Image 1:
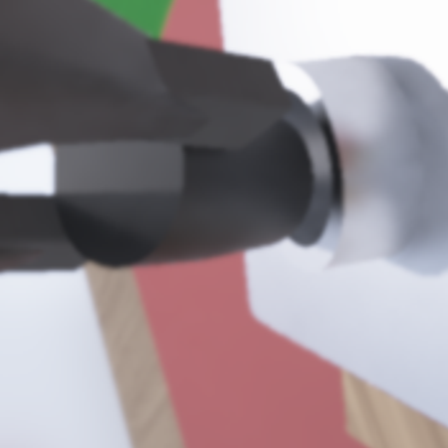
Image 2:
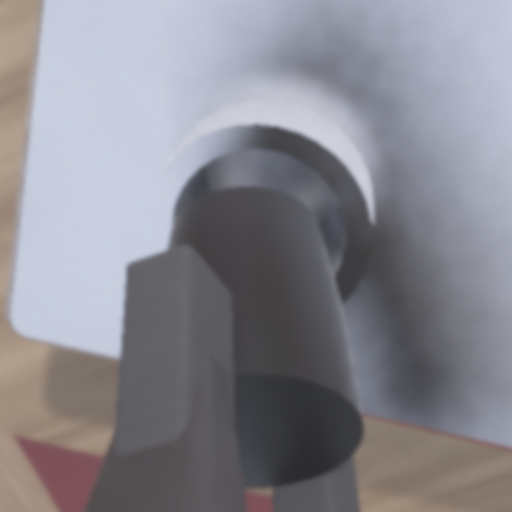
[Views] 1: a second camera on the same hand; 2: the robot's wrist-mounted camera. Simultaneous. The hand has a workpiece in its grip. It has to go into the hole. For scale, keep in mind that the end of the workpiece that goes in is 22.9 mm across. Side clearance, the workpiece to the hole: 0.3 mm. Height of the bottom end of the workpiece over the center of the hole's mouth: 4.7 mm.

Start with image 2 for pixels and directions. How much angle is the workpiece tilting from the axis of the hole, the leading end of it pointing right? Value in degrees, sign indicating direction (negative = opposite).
-15.0
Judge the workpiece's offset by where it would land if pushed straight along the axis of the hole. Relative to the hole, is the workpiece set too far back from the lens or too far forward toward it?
Too far forward toward the lens, 1 mm.
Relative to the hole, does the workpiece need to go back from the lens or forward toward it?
Back from the lens, 1 mm.
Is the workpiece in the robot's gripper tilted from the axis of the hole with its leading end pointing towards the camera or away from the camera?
Towards
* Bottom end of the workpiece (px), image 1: (260, 180)
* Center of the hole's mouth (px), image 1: (292, 167)
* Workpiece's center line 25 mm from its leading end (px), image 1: (132, 173)
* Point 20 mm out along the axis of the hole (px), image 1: (160, 187)
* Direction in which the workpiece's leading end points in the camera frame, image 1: [0.73, 0.07, 0.68]
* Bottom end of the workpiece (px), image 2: (244, 237)
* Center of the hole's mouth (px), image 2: (257, 233)
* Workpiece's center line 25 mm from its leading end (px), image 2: (251, 409)
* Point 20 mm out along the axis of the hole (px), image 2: (237, 298)
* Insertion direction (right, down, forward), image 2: [0.16, -0.31, 0.94]
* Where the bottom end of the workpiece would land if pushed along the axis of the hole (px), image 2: (249, 224)
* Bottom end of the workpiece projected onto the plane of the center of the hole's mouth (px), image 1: (290, 175)
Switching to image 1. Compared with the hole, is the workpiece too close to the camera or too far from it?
Too far
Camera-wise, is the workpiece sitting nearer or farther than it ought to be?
farther
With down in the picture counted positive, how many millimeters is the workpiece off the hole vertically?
1 mm
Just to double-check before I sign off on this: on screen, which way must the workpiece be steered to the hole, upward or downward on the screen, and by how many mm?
Upward, 1 mm
